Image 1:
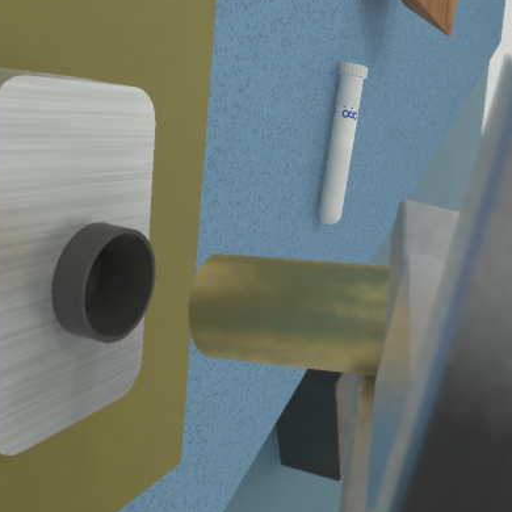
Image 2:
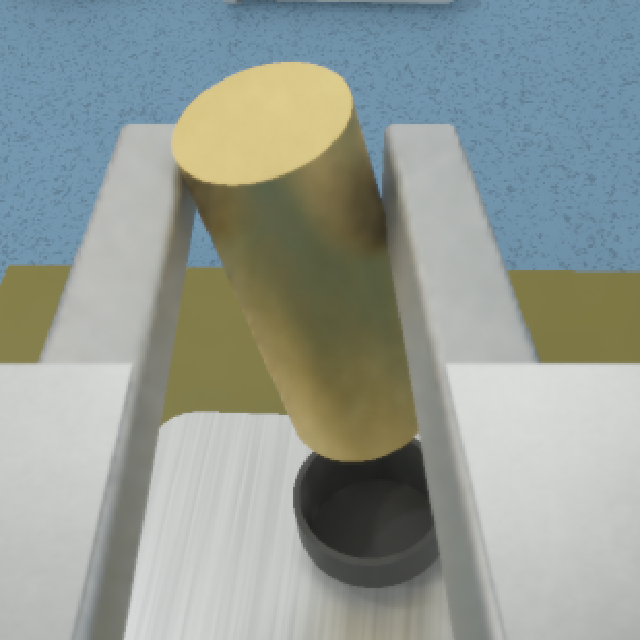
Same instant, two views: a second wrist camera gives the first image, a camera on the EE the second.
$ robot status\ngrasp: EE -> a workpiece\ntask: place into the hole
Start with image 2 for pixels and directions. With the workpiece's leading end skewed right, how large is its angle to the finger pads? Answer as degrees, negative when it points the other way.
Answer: 15
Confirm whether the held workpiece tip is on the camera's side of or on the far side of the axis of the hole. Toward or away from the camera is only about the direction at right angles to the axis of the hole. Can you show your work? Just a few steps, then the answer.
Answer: Image 2: leading end at (361, 397), hole at (370, 492)
Image 1: leading end at (217, 305), hole at (121, 286)
Let g be the gap along the axis, d the offset away from image 2's camera, and s the offset to the right in image 2
s ≈ 0.6 mm
In image 2 it looks 15.7 mm out along the axis: 0.54 g + 0.84 d = 15.7
In image 1 it looks 22.3 mm out along the axis: 0.83 g + 0.48 d + 0.28 s = 22.3
Solving: g = 25.2 mm, d = 2.5 mm
=> far side
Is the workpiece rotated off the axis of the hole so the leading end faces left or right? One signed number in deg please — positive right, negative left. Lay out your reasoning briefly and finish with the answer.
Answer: Leading end at (361, 397)
50 mm back along its center line: (285, 188)
If it were straight, that would be at (333, 182)
The difference has a component of 48.6 px left
At about 6.99 px/mm, that's 48.6 / 6.99 = 7.0 mm
Its rear end leans asin(7.0 / 50) = 8° that way, so its leading end points right
=> 8
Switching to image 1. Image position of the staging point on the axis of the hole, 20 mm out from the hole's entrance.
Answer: (193, 303)
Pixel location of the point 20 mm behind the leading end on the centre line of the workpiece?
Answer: (292, 312)
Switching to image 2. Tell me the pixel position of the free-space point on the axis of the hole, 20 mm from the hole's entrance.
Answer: (362, 428)
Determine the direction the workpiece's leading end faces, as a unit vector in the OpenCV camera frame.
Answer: [0.26, 0.73, 0.63]
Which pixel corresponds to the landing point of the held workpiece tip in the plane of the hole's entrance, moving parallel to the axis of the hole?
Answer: (372, 479)
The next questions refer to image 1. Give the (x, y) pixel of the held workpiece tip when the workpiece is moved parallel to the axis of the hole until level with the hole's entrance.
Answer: (128, 284)
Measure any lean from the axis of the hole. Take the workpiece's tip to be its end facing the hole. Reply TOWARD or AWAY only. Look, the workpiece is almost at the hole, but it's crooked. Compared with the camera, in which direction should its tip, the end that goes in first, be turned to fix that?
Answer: TOWARD
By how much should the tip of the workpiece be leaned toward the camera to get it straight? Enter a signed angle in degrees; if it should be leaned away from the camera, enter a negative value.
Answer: 3°
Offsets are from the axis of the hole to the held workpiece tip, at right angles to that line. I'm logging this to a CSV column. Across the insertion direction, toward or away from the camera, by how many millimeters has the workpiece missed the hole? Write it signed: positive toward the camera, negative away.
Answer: -2.6
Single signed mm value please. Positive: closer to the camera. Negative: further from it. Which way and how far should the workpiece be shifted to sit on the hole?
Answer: 2.6
